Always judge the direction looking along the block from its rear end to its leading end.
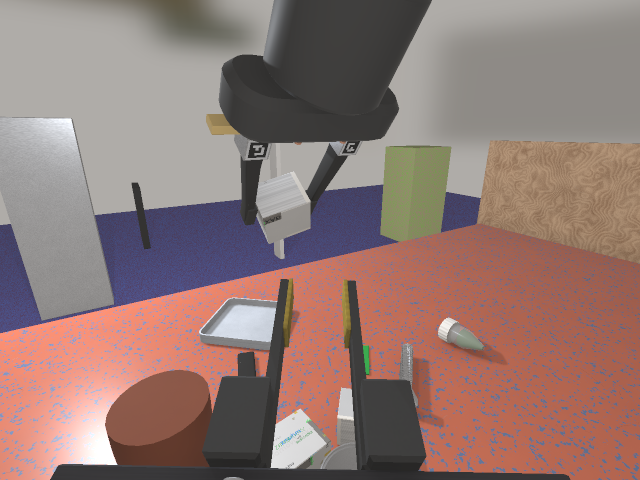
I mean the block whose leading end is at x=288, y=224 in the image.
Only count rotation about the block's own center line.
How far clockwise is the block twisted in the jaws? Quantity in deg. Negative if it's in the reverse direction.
19

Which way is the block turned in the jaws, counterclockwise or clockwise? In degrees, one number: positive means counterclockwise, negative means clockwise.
-19
